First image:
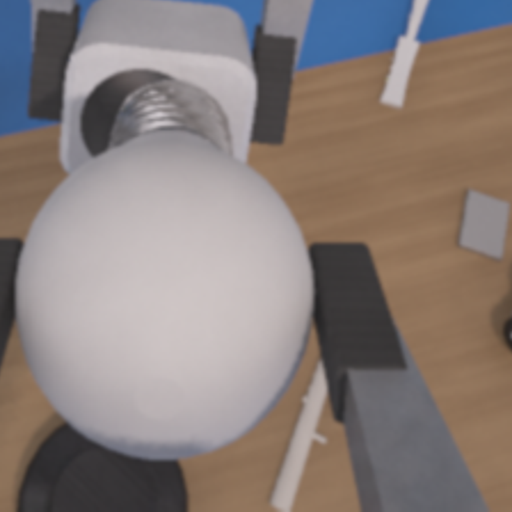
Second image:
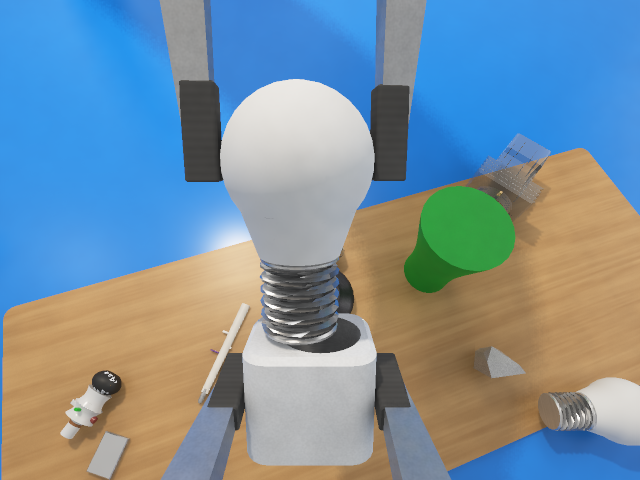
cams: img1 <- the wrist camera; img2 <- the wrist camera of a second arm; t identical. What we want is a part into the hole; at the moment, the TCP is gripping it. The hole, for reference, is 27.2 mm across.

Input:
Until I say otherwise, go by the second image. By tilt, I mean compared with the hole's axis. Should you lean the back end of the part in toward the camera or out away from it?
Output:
away

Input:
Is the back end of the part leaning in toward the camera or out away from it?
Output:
toward

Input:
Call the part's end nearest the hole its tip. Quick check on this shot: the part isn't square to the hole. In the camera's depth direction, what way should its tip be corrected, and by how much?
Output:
Toward the camera, 2°

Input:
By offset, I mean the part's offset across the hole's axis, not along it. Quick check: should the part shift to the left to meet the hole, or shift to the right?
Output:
It should shift to the right.

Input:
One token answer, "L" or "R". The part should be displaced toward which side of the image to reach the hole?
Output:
R
